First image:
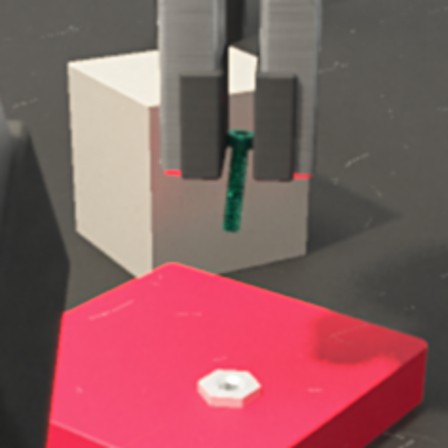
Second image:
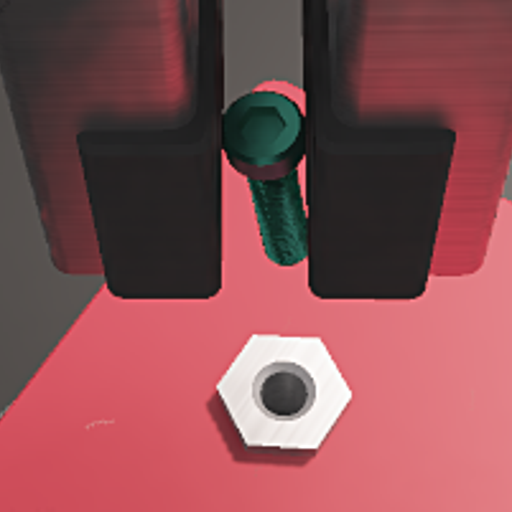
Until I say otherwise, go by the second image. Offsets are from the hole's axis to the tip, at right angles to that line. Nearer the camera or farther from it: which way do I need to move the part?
Farther from it.

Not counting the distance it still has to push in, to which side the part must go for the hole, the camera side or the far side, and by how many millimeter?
To the far side, 1.1 mm.

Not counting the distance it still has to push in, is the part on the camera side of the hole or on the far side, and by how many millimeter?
On the camera side, 1.1 mm.

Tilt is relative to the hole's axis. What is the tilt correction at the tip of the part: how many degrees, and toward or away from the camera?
2° toward the camera

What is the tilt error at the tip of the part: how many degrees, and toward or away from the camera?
2° away from the camera

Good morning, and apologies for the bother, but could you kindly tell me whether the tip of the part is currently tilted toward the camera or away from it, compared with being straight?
Away

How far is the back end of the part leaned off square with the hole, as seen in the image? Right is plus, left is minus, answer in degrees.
-5°

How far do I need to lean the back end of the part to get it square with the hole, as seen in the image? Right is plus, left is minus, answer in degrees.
5°

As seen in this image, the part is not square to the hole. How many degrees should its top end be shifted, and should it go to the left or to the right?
5 degrees, to the right
